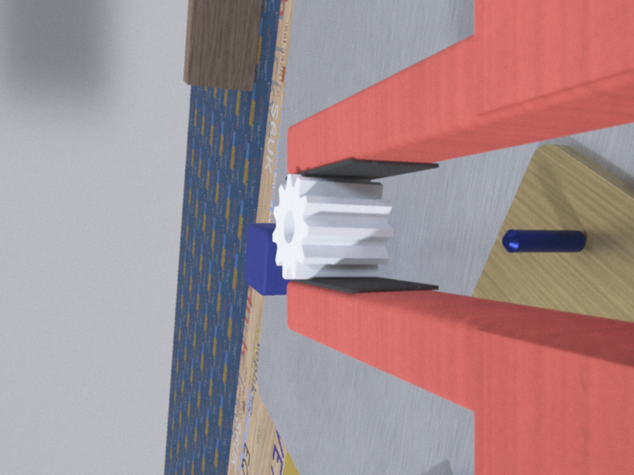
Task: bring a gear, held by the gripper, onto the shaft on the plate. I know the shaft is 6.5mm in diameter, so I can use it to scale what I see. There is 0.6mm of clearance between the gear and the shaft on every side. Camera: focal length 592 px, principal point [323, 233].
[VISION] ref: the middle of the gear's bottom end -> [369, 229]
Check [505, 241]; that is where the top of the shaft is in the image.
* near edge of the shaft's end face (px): [510, 241]
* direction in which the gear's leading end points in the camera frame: [0.92, 0.03, 0.38]
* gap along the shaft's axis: 42 mm
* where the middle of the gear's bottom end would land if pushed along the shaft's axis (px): [506, 231]
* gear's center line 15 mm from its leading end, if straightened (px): [312, 228]

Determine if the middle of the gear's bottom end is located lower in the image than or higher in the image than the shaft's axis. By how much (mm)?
higher, 3 mm

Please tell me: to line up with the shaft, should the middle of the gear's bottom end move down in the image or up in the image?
down

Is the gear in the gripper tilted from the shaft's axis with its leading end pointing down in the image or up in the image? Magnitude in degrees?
down, 1 degree
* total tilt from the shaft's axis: 1 degree
